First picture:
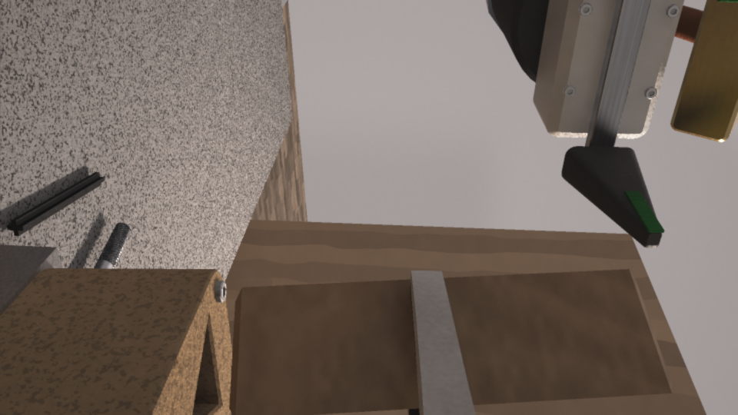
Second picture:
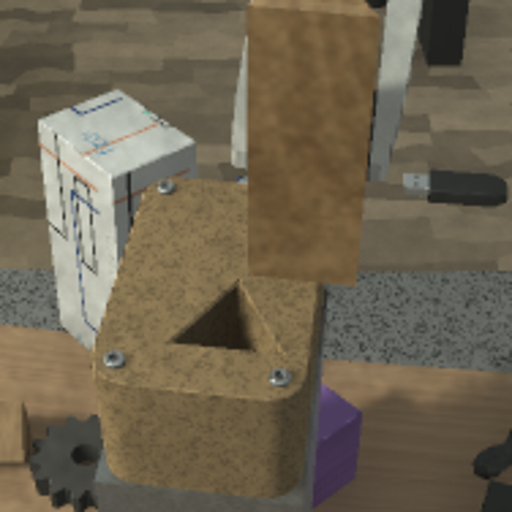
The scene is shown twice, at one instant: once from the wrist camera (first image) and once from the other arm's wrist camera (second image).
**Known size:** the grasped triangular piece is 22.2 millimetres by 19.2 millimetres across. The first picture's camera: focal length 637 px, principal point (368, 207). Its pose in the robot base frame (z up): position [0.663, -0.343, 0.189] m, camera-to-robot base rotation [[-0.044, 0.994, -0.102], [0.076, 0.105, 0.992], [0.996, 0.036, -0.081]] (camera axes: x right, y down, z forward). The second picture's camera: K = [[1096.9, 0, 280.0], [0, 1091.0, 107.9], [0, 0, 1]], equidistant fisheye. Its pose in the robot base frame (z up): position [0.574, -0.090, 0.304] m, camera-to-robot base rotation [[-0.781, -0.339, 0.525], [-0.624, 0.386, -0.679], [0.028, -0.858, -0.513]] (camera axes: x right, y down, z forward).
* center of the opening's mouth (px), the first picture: (207, 384)
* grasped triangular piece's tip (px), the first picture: (236, 364)
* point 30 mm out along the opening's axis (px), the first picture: (362, 385)
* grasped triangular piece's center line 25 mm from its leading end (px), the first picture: (385, 356)
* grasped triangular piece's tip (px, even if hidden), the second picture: (305, 261)
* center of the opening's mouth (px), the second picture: (230, 324)
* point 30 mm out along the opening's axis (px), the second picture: (228, 216)
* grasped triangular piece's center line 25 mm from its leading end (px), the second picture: (309, 176)
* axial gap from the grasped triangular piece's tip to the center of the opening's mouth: 9.4 mm
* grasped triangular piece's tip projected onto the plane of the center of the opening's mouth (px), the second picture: (304, 293)
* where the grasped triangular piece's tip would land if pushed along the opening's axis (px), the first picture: (181, 364)

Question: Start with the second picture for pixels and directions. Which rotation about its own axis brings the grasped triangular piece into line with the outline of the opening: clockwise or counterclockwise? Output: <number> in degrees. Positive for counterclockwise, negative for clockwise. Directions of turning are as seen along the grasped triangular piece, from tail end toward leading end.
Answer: 1.4

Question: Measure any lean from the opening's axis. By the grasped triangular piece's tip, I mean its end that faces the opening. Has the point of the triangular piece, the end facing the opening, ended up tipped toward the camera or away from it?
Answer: Away from it

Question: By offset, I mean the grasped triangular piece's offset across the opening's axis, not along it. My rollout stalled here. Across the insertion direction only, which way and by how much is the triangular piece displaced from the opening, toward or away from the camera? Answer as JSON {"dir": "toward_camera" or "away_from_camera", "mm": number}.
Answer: {"dir": "away_from_camera", "mm": 9.7}

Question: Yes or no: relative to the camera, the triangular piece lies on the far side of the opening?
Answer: Yes

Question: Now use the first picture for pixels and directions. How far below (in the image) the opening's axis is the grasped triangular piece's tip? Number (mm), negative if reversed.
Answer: -3.4

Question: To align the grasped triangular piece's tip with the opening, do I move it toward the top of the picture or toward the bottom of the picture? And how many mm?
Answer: down, 3.4 mm
